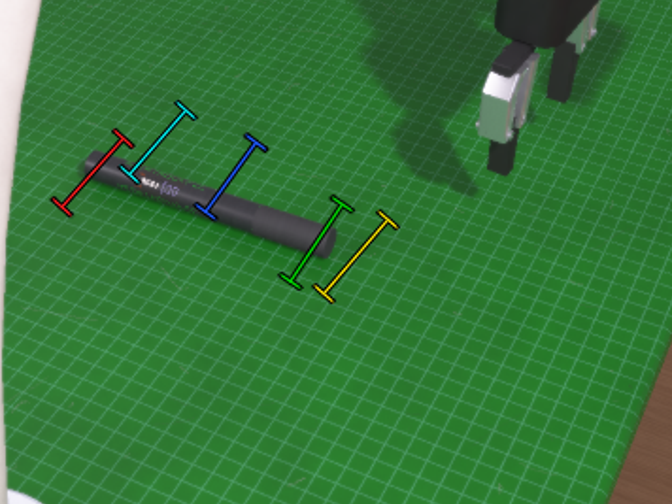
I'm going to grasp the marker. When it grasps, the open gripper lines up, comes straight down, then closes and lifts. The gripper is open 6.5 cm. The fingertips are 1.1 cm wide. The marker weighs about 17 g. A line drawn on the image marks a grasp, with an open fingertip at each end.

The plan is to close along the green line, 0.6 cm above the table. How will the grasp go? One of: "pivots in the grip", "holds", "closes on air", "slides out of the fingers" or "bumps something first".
holds
